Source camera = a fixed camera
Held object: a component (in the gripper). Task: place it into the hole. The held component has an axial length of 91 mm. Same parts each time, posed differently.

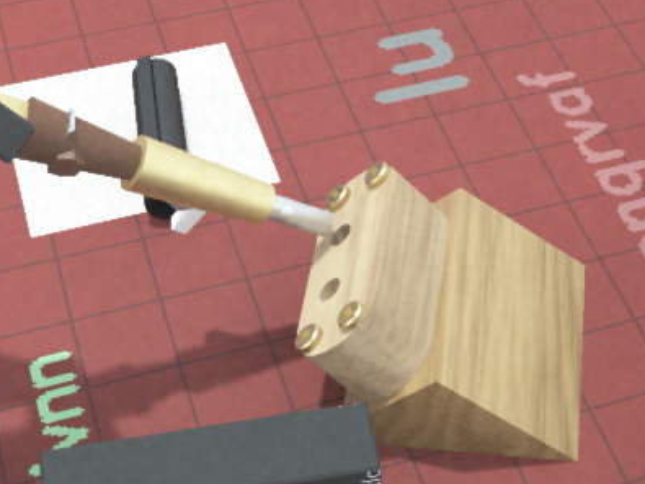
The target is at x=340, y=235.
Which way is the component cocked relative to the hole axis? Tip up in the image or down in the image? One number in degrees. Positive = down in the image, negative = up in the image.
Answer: -20

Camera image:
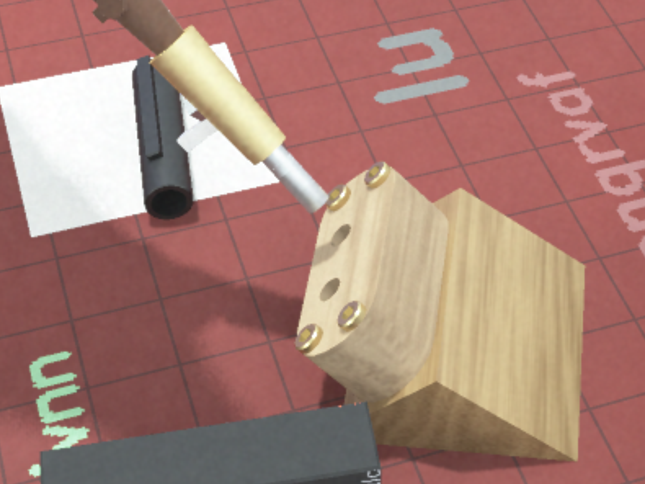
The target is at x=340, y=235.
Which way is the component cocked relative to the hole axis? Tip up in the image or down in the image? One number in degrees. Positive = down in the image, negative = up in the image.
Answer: 7
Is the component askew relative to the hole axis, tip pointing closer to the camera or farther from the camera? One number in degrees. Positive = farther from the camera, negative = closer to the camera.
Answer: -14

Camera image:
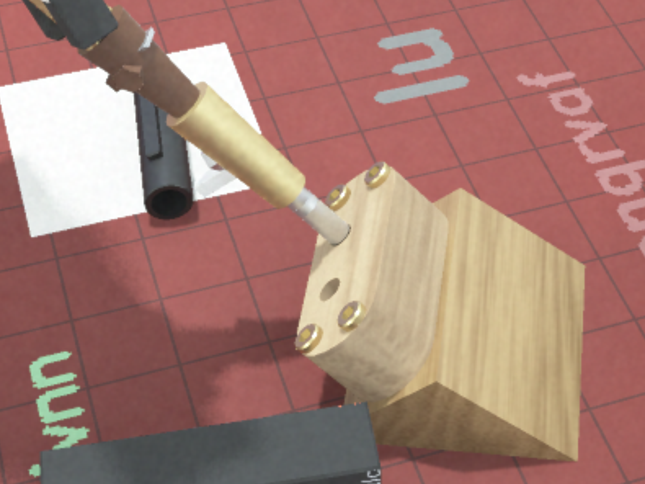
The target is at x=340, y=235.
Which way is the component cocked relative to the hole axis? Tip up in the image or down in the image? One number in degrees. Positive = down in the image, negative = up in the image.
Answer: 0
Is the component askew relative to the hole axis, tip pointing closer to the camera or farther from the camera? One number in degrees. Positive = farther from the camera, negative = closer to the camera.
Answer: 0

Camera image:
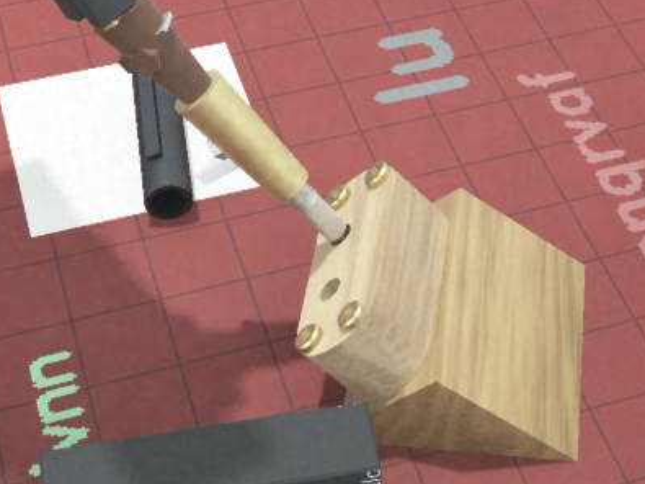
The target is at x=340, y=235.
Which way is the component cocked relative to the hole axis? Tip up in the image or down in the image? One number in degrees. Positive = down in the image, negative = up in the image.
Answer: 4
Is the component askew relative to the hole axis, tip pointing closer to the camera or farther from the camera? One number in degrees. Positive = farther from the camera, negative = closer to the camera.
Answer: 3

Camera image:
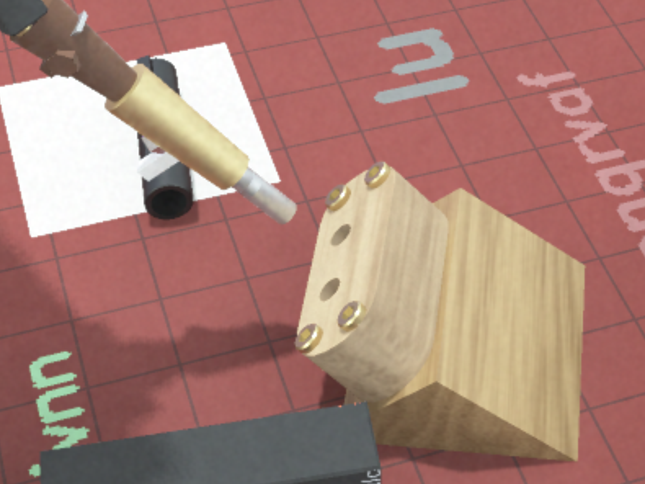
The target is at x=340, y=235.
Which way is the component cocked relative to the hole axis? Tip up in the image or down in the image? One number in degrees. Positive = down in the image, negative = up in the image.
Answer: -2
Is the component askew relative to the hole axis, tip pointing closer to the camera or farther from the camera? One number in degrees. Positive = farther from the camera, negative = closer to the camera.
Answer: 1

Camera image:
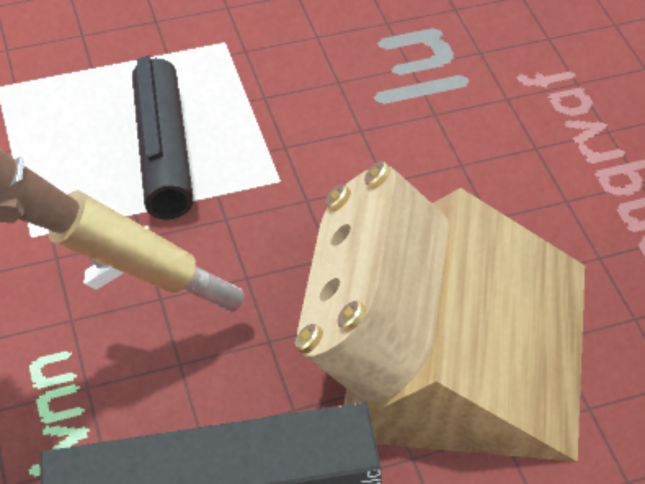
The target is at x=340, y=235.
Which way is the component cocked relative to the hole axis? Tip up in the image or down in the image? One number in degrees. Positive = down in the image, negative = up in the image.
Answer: -9
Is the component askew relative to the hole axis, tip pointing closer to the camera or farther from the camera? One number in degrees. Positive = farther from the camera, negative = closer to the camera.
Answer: 9

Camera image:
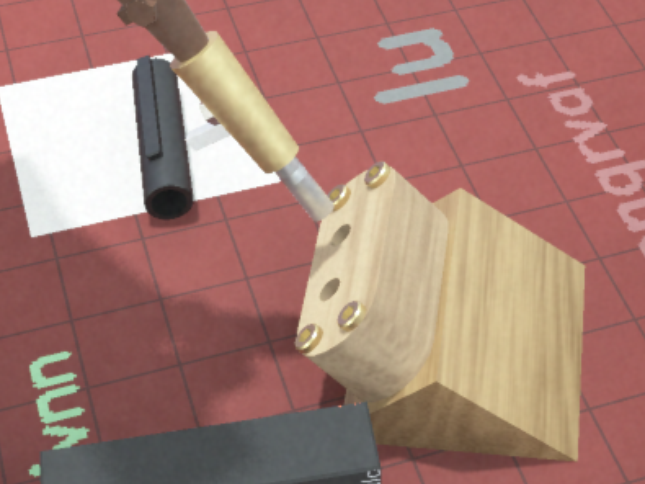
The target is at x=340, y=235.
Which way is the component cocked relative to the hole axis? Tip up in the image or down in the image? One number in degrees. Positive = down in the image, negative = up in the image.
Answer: 10

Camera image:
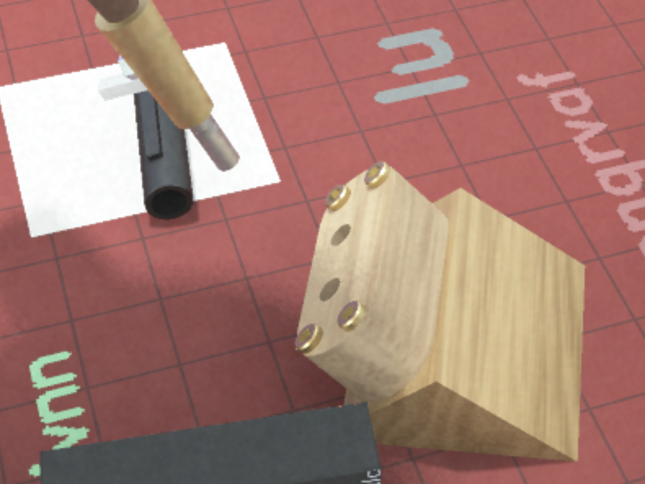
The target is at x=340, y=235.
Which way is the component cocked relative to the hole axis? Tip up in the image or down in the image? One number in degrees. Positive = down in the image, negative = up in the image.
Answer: 12
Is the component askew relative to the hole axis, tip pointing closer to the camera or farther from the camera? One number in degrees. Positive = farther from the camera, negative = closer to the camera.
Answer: 16
